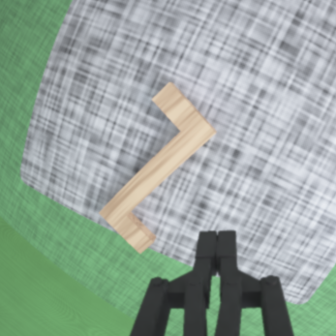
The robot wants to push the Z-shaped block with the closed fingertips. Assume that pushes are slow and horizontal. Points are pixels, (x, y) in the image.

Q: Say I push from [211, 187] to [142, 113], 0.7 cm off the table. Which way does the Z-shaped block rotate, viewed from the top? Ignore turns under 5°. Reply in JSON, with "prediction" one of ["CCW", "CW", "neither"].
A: {"prediction": "CCW"}
